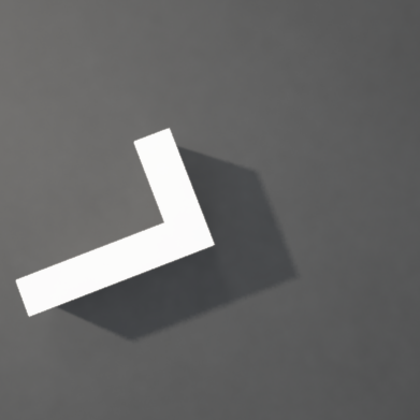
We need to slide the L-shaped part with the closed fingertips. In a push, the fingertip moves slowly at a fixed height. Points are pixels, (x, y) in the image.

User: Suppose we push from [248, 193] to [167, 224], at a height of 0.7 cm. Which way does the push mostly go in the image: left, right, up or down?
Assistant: left

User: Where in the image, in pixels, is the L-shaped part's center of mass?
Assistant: [137, 236]

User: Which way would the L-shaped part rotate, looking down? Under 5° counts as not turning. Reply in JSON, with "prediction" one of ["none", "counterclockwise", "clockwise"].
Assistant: {"prediction": "none"}
